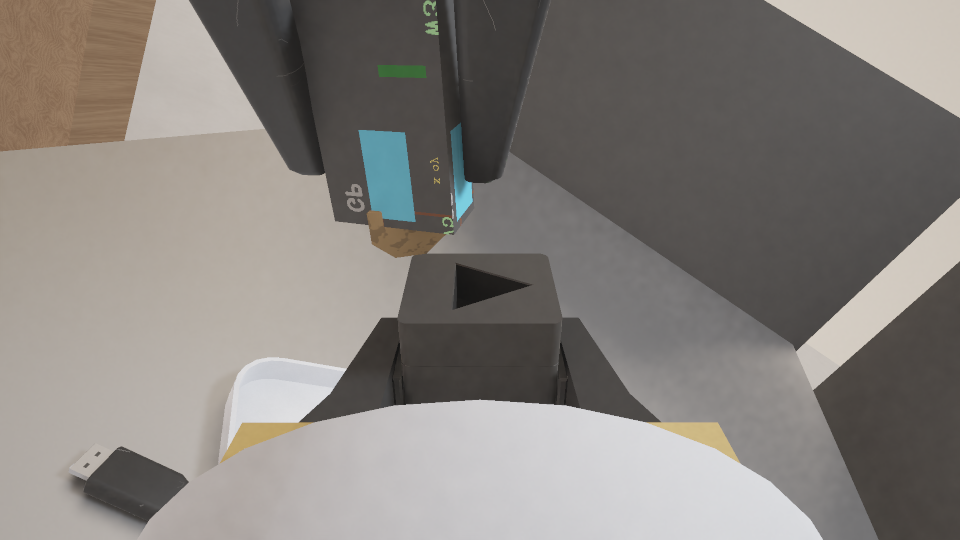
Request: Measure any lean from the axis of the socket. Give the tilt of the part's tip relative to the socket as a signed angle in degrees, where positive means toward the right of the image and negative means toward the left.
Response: +3°
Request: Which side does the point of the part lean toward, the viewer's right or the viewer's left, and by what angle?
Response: The viewer's right, 3°
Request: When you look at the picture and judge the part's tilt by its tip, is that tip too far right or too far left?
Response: The tip is too far right.
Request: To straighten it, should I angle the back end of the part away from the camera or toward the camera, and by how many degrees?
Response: Away from the camera, 2 degrees
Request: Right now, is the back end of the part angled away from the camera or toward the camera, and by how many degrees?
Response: Toward the camera, 2 degrees
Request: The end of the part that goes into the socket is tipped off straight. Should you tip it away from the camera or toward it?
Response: toward
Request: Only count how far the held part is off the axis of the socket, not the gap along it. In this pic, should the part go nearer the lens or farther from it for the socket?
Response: Nearer
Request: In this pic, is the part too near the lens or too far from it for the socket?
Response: Too far
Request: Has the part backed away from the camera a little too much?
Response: Yes
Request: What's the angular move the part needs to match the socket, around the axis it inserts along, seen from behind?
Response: 18 degrees counterclockwise
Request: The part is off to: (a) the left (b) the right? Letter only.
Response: a
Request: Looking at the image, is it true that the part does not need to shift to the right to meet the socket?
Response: No
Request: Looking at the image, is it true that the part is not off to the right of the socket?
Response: Yes
